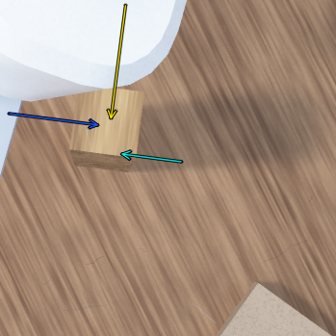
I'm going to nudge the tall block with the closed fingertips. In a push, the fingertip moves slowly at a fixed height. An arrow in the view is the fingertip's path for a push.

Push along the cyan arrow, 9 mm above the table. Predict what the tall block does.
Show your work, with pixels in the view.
The push goes from (181, 161) to (122, 154).
In the view, it goes mostly left.
The center of mass is at (105, 132). Projected to the push's height, it's at (105, 140).
The push's line passes below the center of mass.
Pushing left, below the center of mass, turns it clockwise.
Answer: It slides, and turns clockwise by about 15° (seen from above).
